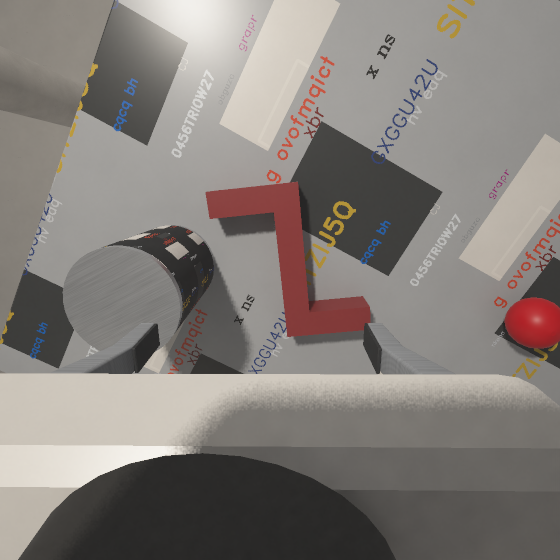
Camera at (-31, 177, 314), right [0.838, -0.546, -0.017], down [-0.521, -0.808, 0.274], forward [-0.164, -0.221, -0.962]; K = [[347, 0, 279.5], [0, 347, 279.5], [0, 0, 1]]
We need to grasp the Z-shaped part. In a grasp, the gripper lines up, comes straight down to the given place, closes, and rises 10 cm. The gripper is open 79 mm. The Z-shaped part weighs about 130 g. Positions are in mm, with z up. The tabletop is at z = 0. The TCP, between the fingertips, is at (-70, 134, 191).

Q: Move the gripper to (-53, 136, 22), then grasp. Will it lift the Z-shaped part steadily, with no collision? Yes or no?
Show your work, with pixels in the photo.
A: Open fingertips: (243, 238) and (337, 237)
Their height above the table: 22 mm
Way in: clear.
The fingers overlap it by 7 mm from their tips.
Width at the pads: 21 mm
Once gripped, the pads press on it about 5° from head-on.
Weight: about 130 g
Center of mass: (292, 260), 21 mm horizontally from the middle of where it's gripped
The pads can hold that.
Answer: Yes

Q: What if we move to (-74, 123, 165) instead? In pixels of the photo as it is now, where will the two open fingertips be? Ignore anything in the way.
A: (187, 333) and (357, 333)

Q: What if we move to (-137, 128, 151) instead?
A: (95, 373) and (242, 373)
